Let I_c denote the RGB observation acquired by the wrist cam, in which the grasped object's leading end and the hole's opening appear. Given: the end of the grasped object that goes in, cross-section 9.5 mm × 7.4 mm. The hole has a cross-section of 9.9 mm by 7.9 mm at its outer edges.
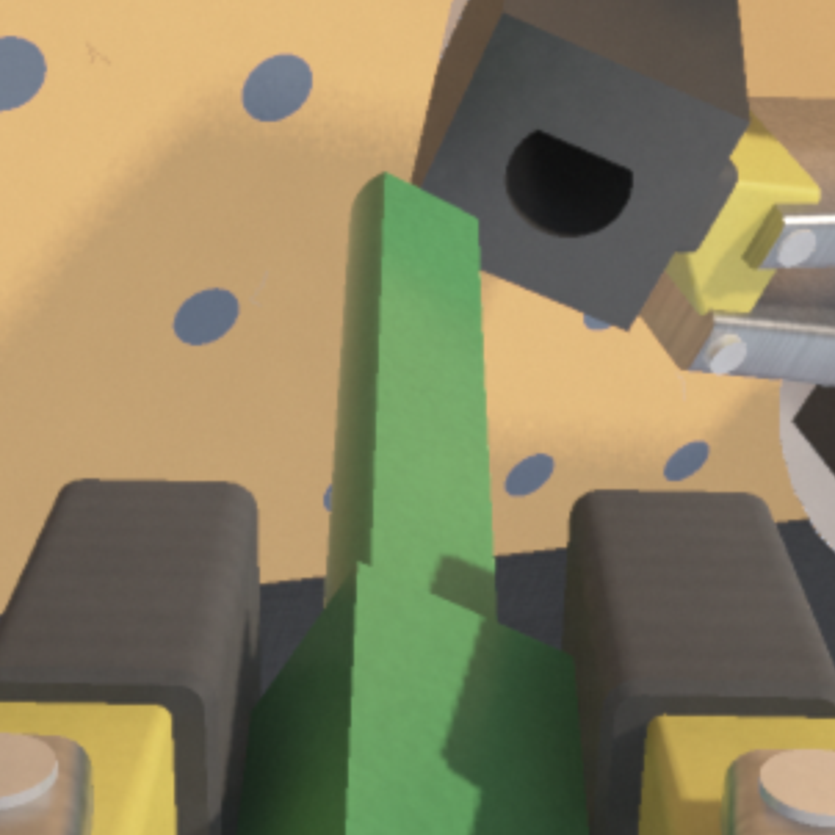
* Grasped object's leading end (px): (413, 223)
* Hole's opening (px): (568, 180)
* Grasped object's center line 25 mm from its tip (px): (411, 416)
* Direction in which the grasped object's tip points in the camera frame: [0.00, -0.61, 0.79]
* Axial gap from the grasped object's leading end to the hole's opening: 10 mm
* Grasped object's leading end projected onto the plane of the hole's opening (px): (426, 164)

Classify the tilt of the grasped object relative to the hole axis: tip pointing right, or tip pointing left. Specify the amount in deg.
6 degrees left

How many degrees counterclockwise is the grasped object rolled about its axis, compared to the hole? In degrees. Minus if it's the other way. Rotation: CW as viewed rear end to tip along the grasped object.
-7
